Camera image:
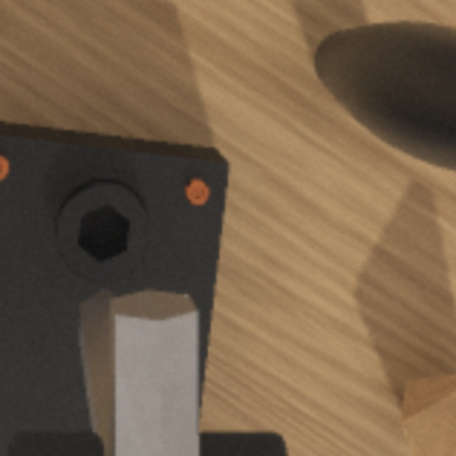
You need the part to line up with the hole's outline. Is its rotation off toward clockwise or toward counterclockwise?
It's off toward counterclockwise.
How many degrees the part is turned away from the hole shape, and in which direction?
8° counterclockwise
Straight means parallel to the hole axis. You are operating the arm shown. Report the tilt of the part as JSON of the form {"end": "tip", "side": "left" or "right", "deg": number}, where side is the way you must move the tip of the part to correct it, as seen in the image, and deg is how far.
{"end": "tip", "side": "right", "deg": 2}
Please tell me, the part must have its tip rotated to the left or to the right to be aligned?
To the right.
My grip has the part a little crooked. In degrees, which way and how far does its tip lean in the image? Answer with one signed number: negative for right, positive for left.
2°
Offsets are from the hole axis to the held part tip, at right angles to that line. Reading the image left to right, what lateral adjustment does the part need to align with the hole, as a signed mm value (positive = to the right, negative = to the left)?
+2.3 mm
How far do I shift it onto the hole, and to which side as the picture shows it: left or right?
2.3 mm to the right
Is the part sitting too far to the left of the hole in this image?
Yes
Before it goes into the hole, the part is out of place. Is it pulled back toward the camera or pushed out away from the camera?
Pushed out
